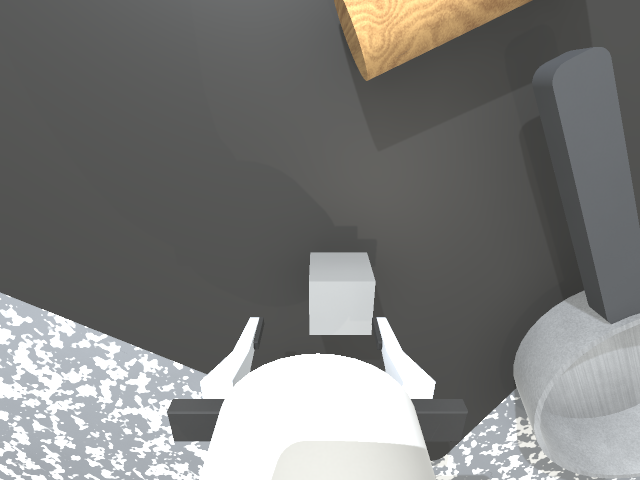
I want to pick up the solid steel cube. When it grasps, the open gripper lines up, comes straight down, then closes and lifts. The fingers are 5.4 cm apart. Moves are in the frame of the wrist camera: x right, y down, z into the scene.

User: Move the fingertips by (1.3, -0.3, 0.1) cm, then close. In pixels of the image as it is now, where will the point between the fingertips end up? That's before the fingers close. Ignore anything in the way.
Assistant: (343, 314)

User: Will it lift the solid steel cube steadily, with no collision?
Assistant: No

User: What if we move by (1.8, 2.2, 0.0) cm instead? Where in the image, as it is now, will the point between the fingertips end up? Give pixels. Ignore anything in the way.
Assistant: (354, 364)

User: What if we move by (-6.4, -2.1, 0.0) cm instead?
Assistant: (191, 278)

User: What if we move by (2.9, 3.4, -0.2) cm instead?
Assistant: (376, 389)

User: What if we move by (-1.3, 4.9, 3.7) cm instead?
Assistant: (297, 387)

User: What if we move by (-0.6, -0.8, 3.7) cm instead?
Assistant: (308, 293)

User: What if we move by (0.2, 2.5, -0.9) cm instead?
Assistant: (322, 377)
